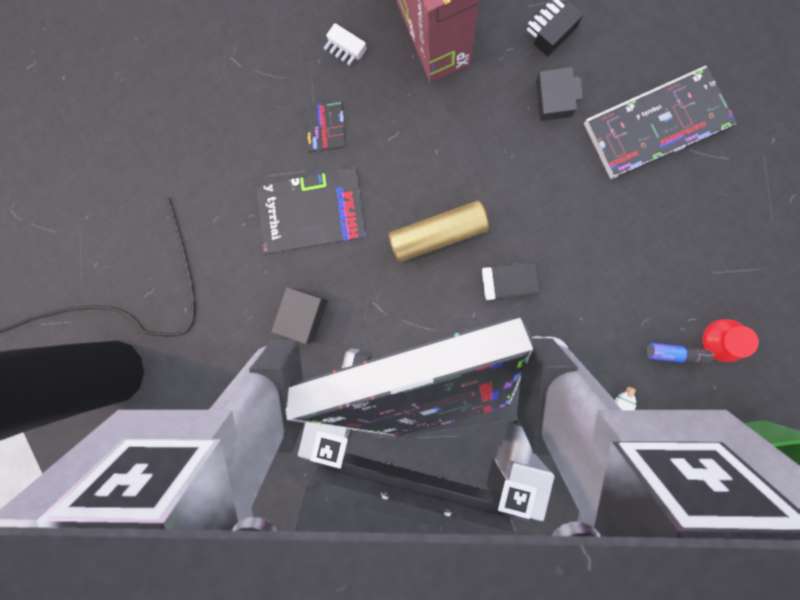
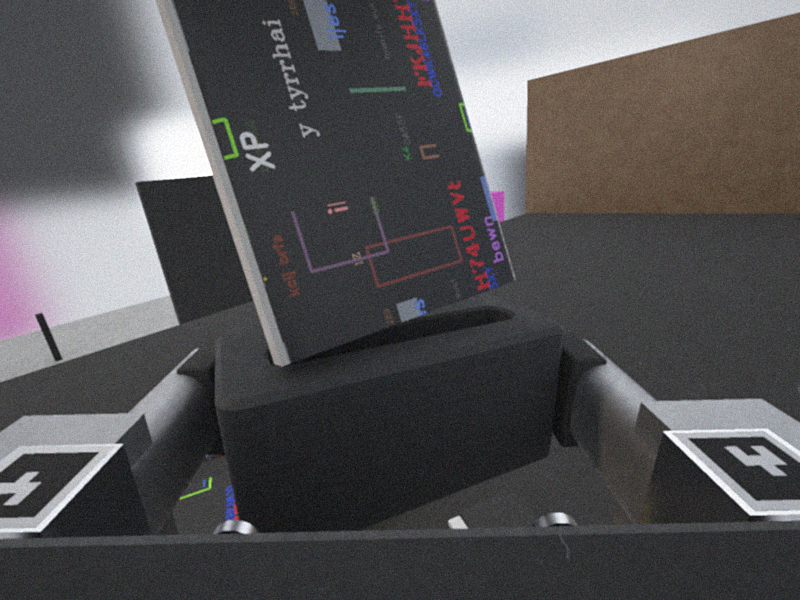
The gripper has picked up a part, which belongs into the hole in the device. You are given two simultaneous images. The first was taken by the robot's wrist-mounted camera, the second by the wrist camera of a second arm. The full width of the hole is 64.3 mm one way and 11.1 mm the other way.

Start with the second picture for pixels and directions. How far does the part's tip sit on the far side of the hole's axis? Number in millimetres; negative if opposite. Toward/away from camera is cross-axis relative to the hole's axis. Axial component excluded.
-5.1

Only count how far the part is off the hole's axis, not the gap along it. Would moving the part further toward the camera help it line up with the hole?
No

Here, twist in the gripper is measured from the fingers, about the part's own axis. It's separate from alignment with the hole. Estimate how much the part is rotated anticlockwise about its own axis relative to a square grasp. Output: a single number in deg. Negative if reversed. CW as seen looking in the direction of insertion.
14.0

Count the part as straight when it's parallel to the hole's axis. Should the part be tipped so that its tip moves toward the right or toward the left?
Its tip should move toward the left.

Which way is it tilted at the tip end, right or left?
right

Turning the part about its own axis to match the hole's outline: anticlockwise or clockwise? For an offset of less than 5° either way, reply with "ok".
Clockwise

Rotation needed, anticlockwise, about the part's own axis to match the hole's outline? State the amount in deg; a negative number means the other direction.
-7.3

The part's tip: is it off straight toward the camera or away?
Toward, by 14.0°.

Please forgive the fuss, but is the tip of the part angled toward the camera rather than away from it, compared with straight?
Yes

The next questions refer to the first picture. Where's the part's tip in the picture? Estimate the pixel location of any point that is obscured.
(449,412)

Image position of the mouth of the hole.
(446,399)

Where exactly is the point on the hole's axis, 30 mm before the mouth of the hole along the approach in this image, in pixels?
(452,412)

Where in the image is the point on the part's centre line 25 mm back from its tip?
(444,407)

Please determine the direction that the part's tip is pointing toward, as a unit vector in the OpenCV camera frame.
[0.24, 0.34, 0.91]

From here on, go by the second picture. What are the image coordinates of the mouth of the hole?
(401,330)

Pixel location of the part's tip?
(411,316)

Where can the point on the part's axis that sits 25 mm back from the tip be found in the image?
(379,211)

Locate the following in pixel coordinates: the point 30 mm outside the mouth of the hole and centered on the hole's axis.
(398,206)

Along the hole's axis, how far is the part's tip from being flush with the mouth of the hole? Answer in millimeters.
5.6 mm

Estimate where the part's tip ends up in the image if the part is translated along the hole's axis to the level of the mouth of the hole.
(411,338)

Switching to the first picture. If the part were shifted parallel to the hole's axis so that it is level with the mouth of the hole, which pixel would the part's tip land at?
(448,409)
